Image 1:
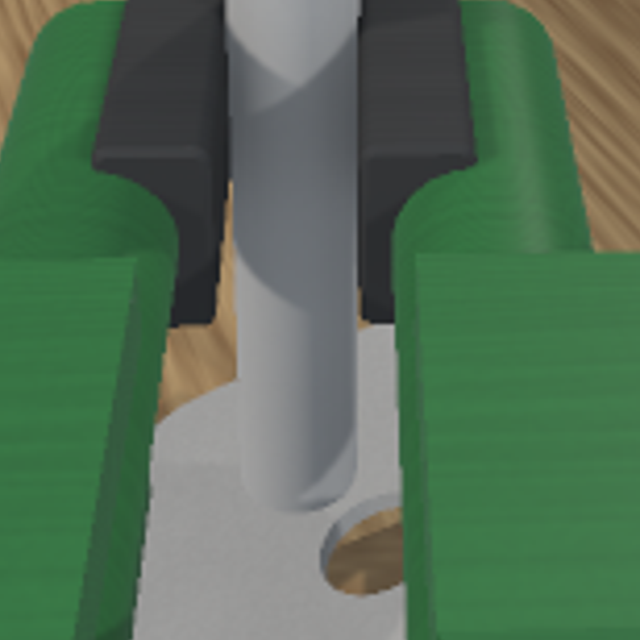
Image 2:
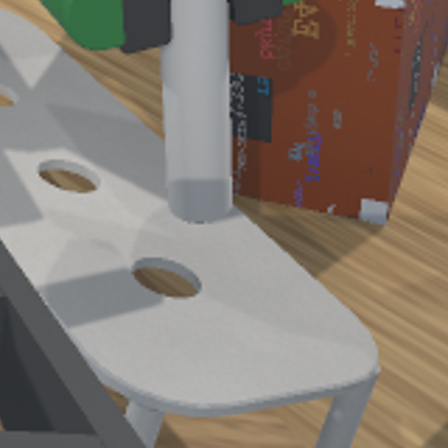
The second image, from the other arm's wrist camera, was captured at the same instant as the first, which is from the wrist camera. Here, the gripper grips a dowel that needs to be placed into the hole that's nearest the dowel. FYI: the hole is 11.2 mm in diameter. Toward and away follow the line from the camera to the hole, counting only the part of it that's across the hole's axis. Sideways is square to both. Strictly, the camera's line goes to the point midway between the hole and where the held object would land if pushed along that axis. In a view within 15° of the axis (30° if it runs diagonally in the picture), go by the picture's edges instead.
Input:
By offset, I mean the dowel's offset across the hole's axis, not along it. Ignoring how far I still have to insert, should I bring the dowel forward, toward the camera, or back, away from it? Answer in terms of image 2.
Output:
I should bring it forward.
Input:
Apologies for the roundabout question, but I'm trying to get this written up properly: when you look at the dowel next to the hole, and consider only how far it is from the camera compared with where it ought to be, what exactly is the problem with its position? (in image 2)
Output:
It's too far from the camera
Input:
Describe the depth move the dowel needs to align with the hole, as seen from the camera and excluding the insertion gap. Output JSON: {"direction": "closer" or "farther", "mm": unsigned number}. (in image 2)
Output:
{"direction": "closer", "mm": 3}
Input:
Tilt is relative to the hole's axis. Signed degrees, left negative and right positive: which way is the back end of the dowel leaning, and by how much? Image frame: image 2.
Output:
-16°
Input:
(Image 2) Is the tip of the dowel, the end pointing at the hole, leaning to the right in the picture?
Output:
Yes
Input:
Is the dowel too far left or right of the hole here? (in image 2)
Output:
right
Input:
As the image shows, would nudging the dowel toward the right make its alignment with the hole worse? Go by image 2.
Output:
Yes
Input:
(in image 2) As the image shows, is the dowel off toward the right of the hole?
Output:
Yes
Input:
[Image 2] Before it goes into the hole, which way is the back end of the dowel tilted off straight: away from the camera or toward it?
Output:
The back end is tilted 10° toward the camera.
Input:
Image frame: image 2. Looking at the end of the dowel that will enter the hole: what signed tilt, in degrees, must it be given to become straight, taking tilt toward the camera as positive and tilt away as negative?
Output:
10°
